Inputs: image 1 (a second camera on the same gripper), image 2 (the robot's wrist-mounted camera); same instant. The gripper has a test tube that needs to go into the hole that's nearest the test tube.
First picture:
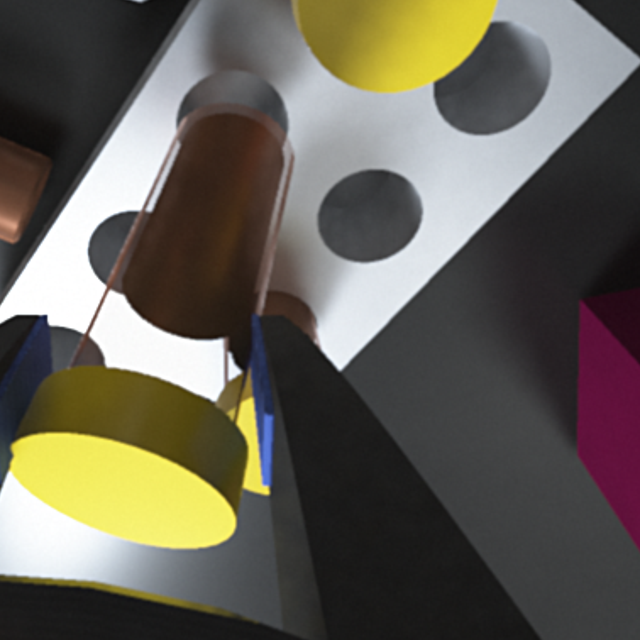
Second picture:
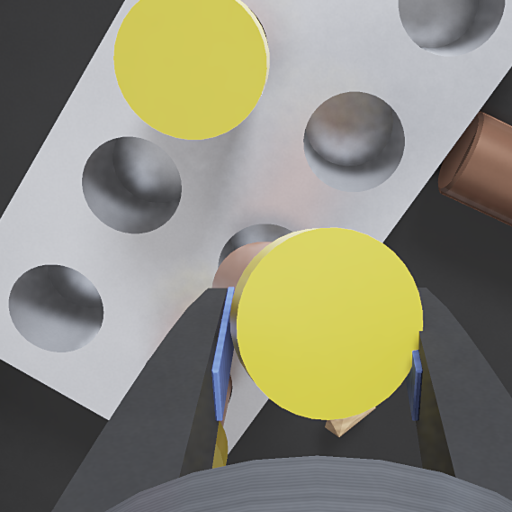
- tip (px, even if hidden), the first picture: (234, 152)
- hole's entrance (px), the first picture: (232, 126)
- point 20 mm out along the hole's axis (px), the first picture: (234, 154)
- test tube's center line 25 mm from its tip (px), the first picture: (209, 226)
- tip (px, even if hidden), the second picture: (262, 292)
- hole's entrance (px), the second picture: (266, 270)
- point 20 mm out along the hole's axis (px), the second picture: (261, 294)
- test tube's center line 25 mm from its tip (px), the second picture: (277, 299)
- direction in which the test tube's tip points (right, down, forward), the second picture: [-0.22, 0.00, 0.98]
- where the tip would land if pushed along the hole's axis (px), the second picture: (266, 270)
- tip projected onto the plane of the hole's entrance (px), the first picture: (232, 126)
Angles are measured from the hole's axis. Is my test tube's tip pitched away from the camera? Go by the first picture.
No.
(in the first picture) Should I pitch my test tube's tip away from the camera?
Yes.
